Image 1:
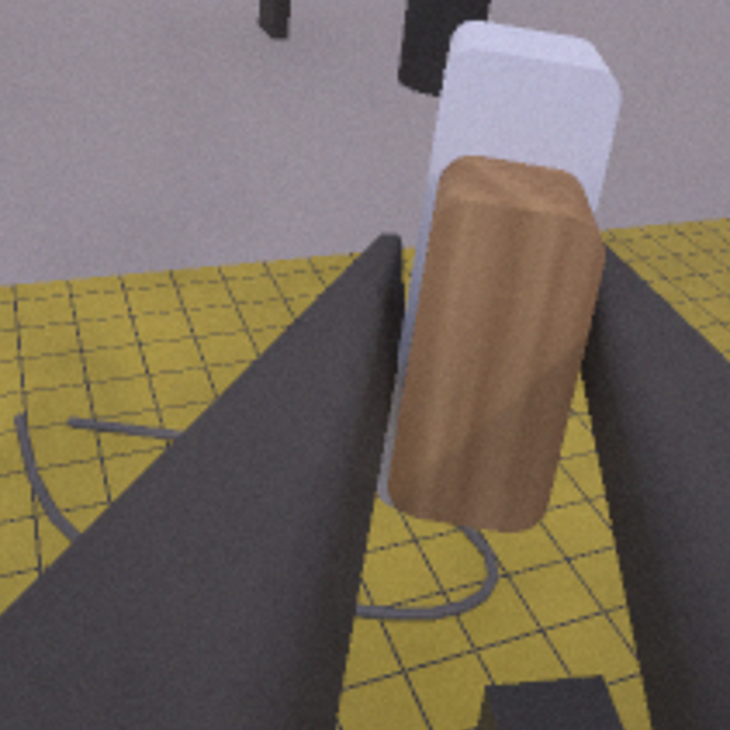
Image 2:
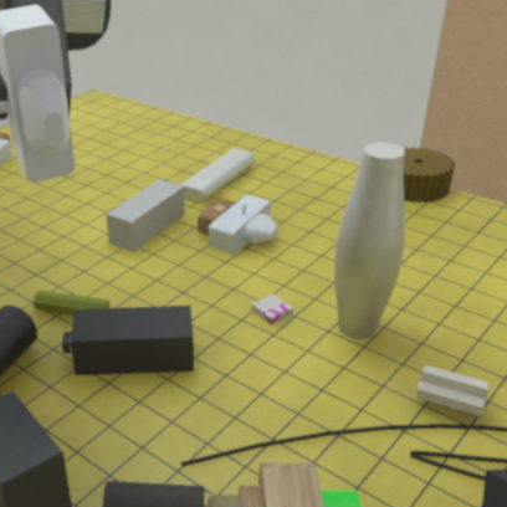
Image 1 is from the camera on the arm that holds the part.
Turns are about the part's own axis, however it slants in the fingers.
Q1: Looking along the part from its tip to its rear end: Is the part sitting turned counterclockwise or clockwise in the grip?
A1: counterclockwise

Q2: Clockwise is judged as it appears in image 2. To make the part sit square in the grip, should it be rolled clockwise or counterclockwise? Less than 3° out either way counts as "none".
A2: clockwise

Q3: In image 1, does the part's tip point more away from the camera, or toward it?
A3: away
